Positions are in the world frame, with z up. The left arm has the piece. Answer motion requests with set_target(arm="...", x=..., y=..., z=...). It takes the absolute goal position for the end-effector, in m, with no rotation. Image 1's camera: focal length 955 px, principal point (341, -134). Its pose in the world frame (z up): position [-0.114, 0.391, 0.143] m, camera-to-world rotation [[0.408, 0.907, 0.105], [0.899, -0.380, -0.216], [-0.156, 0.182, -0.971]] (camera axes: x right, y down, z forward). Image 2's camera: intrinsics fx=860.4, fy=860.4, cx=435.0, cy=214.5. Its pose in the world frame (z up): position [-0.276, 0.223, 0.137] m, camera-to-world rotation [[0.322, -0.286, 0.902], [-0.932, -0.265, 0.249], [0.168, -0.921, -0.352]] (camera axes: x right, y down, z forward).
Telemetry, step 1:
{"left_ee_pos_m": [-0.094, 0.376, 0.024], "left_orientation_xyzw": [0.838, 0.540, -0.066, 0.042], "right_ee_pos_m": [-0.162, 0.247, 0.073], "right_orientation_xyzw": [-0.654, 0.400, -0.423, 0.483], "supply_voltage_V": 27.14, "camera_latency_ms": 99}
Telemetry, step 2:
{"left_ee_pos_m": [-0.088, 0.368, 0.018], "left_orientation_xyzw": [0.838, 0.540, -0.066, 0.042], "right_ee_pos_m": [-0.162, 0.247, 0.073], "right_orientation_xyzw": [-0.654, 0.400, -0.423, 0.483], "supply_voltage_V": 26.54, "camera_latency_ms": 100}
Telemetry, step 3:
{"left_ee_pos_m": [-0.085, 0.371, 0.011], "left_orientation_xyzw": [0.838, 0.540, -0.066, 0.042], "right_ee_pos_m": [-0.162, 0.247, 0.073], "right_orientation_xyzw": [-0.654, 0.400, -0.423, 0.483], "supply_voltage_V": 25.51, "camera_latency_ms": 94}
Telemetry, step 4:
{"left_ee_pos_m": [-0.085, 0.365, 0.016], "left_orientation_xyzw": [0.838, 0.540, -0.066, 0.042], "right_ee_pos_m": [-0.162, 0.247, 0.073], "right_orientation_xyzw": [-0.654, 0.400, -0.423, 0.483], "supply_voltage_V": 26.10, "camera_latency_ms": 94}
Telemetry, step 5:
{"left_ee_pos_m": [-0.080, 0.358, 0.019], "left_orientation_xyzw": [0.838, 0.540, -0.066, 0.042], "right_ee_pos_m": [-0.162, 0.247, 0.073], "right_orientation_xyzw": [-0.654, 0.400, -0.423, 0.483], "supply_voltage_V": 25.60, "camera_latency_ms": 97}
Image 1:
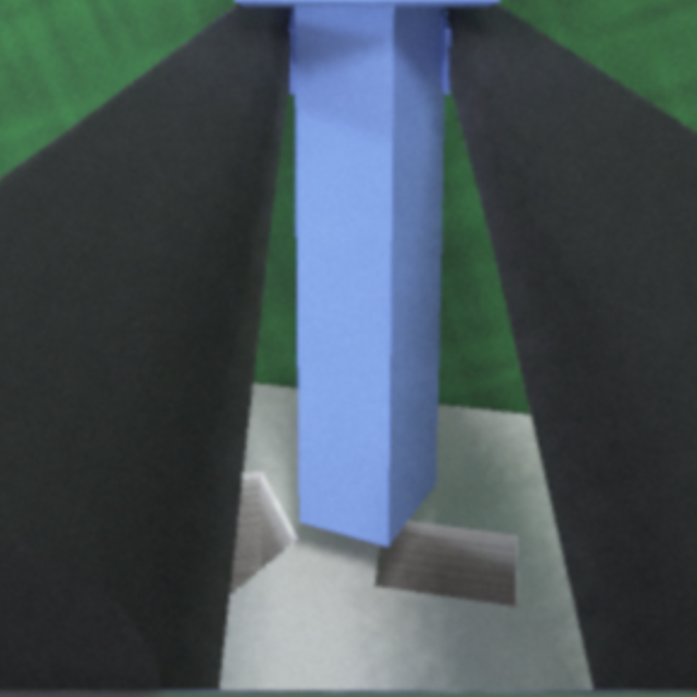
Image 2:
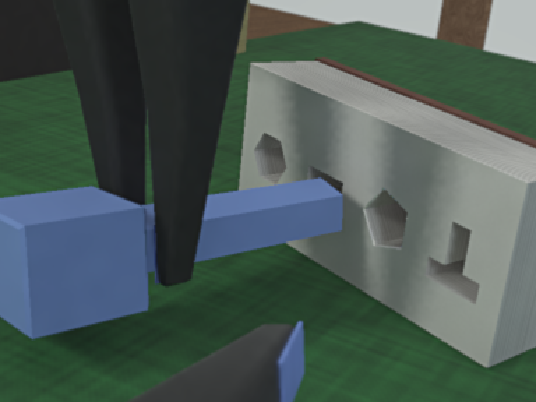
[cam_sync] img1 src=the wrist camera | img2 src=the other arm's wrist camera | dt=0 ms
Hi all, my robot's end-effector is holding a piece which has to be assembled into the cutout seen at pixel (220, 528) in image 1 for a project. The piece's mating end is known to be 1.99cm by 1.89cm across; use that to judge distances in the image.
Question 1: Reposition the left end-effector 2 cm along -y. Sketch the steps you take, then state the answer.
Now at [-0.080, 0.358, 0.019]
Move by [0.000, -0.020, 0.000]
x: -0.080 + 0.000 = -0.080
y: 0.358 - 0.020 = 0.338
z: 0.019 + 0.000 = 0.019
Final answer: set_target(arm="left", x=-0.080, y=0.338, z=0.019)

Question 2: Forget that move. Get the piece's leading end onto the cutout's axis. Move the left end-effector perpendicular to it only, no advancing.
set_target(arm="left", x=-0.088, y=0.340, z=0.021)
